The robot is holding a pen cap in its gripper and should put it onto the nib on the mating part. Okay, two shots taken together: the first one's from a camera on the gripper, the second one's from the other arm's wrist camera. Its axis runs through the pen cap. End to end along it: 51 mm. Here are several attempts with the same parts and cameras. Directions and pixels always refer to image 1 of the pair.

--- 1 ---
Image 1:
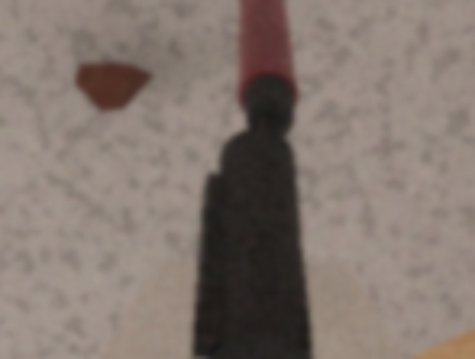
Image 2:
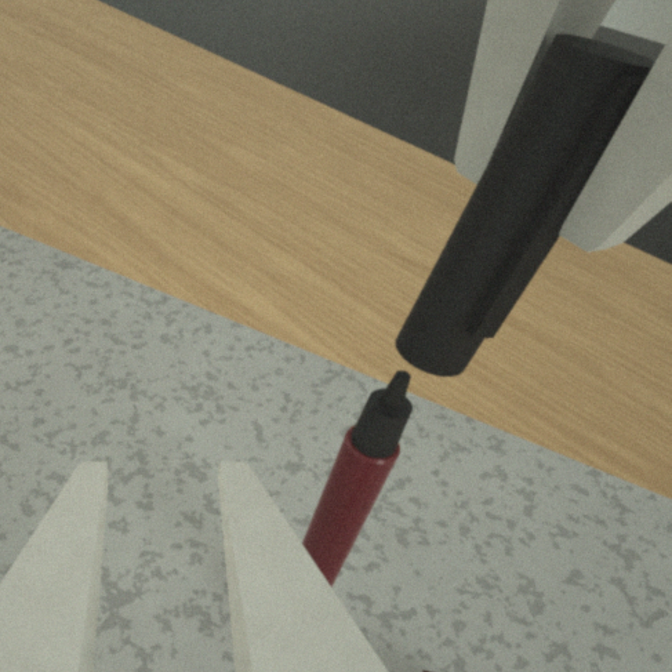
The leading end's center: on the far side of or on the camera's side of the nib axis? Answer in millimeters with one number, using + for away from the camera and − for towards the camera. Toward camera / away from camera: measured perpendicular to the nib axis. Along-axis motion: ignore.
1

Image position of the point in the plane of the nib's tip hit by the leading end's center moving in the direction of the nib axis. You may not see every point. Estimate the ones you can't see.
[256, 143]

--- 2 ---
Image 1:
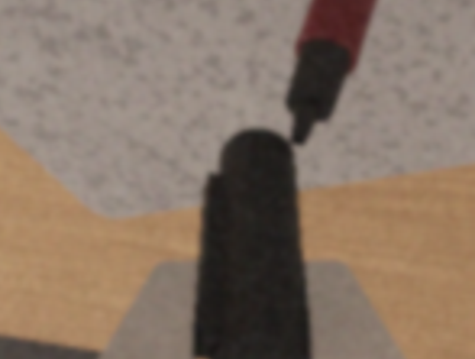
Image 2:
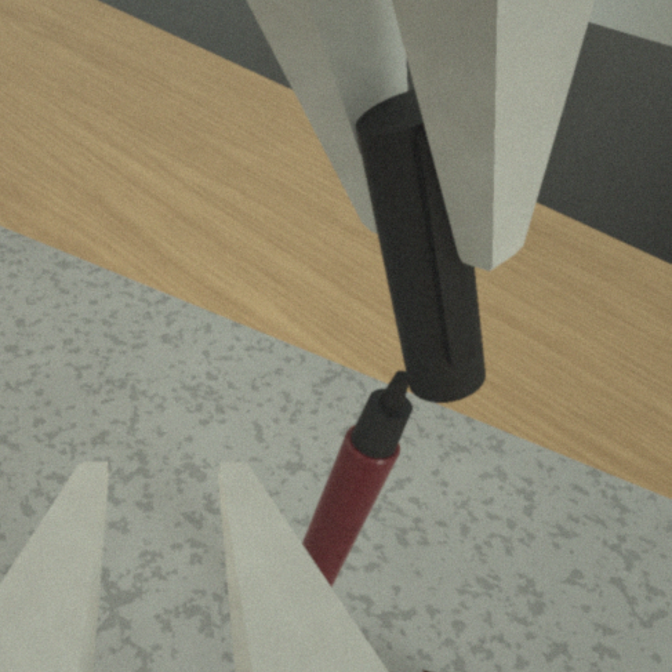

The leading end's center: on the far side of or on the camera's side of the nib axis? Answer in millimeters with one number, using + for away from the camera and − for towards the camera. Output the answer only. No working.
5

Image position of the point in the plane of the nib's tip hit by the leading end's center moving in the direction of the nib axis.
[262, 146]
